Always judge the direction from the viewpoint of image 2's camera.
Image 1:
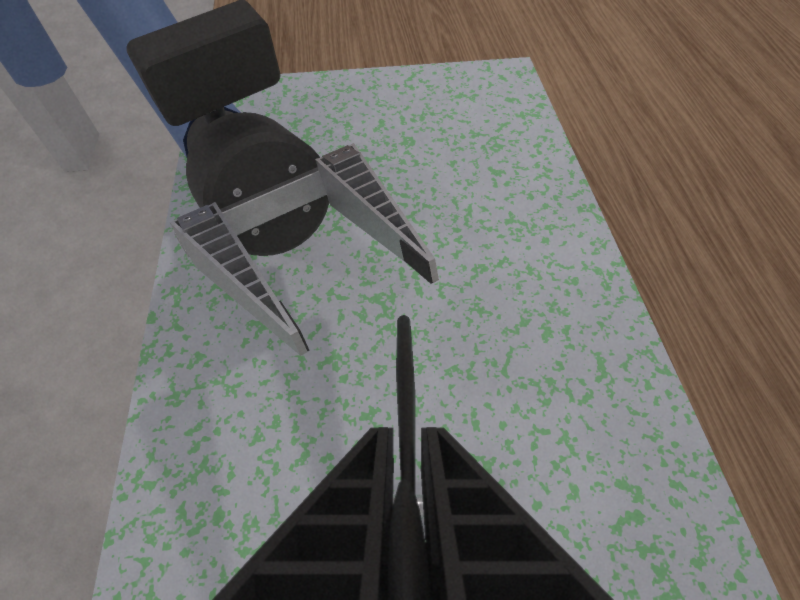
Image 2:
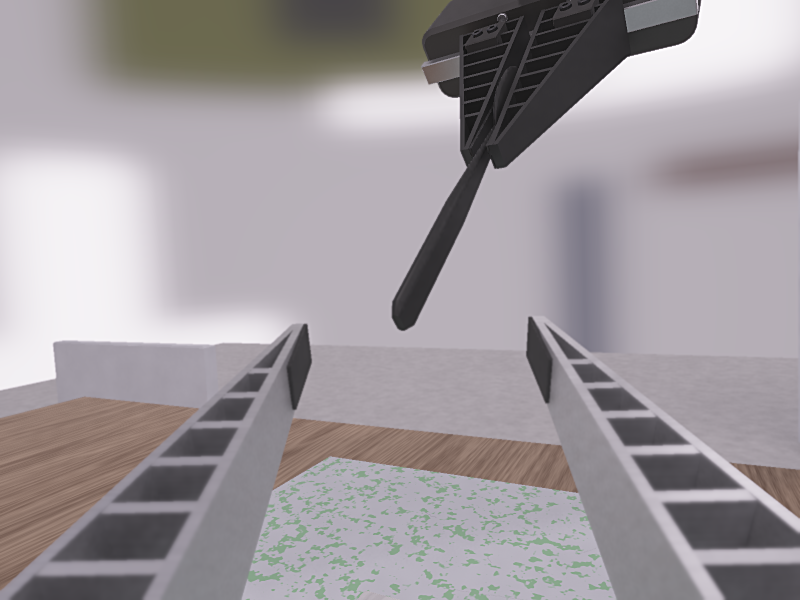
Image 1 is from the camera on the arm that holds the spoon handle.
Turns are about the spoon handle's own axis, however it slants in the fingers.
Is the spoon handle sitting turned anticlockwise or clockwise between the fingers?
Clockwise
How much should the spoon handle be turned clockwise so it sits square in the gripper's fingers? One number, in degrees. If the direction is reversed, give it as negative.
-5
